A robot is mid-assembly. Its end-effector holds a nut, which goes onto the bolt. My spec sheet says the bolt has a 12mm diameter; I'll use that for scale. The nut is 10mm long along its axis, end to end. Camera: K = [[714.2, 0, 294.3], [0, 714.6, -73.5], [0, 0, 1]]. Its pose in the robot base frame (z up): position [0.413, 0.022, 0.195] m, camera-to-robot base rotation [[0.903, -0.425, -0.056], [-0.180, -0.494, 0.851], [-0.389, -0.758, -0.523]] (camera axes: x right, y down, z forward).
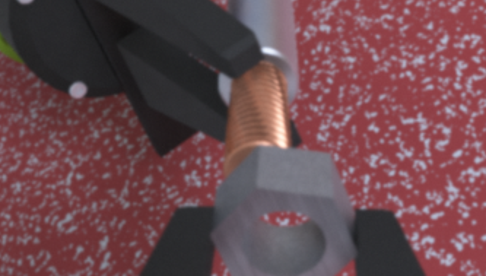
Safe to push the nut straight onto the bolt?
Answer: No. Tilt the nut's tail end 2° right, pivoting on its leading end. Shift the nut 4.5 mm left and 0.9 mm farther from the camera. Then push it straight on.
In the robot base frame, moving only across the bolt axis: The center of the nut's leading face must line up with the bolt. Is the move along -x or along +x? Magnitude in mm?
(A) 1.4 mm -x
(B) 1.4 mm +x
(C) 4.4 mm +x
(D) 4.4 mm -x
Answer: D
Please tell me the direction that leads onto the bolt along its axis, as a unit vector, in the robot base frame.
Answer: [0.05, 0.97, -0.23]
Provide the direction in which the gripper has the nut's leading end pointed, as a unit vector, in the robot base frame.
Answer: [0.10, 0.97, -0.23]
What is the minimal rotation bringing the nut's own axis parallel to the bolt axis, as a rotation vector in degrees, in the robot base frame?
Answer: [0, 1, 2]
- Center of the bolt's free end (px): (257, 171)
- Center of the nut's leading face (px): (285, 196)
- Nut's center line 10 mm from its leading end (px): (284, 243)
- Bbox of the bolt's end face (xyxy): [224, 143, 291, 199]
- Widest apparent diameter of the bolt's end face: 67 px
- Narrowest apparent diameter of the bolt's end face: 56 px
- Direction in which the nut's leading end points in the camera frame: [0.00, -0.35, 0.94]
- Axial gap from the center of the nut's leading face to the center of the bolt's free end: 7.4 mm
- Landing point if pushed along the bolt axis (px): (284, 166)
